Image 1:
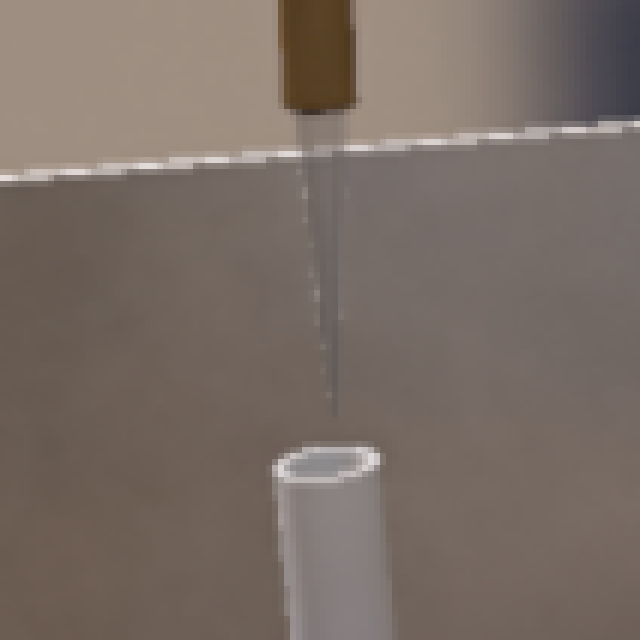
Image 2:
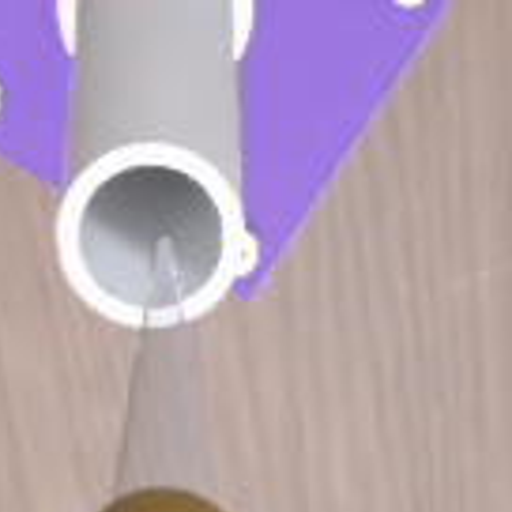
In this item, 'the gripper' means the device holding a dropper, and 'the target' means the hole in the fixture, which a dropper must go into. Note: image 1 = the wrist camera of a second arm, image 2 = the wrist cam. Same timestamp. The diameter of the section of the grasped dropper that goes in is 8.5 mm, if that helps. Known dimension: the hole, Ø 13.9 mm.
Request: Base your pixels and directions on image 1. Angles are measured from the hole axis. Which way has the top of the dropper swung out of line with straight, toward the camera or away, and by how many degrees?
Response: Toward the camera, 2°

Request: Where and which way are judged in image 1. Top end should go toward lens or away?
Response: away

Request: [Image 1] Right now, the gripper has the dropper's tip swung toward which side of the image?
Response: Left

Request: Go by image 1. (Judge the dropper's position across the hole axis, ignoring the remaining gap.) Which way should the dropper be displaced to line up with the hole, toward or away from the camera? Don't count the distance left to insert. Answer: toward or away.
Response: away

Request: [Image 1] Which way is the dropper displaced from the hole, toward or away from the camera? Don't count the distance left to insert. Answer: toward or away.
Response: toward

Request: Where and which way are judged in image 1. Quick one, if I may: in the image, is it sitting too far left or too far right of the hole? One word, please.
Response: right

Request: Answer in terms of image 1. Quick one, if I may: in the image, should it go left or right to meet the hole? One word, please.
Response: left
